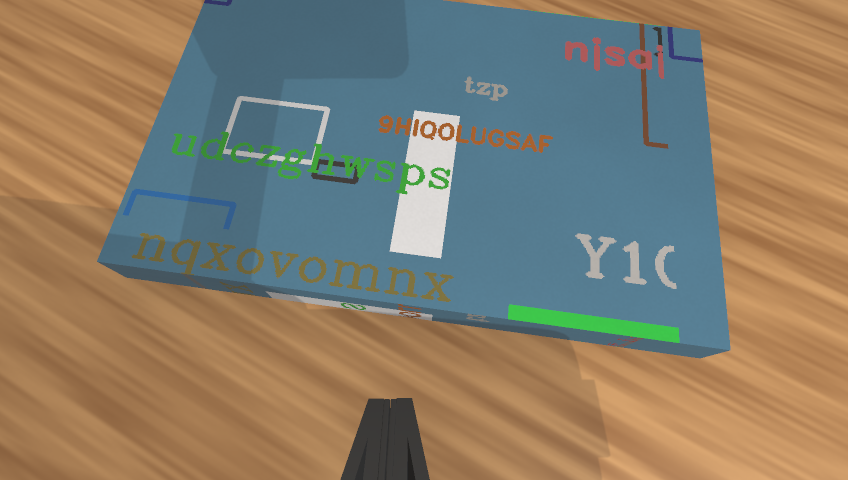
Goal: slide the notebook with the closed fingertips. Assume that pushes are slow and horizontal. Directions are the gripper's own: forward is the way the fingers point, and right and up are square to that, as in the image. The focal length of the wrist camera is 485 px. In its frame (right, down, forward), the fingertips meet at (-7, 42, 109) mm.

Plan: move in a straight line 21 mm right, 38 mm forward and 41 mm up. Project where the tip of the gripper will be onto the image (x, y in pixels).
(471, 202)

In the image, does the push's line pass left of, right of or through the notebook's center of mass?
Right of it

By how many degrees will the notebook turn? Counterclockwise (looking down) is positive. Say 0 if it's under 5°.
13
